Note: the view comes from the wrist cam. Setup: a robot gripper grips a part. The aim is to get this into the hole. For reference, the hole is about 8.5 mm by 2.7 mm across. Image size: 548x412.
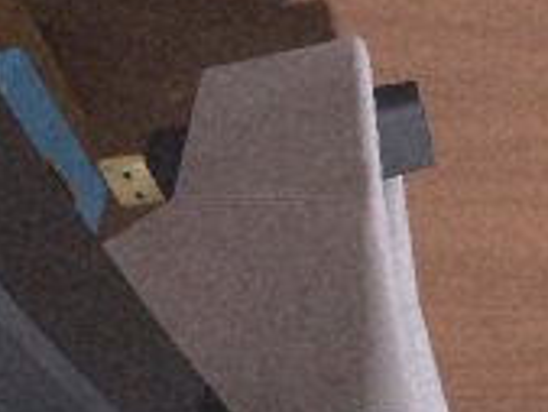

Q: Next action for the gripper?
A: It's lined up and straight, so guide it straight in.
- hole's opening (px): (59, 189)
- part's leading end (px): (111, 182)
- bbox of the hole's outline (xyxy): [44, 163, 74, 214]
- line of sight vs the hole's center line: 61°
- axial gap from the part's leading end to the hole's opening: 8 mm
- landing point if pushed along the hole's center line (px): (59, 189)
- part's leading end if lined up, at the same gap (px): (111, 182)
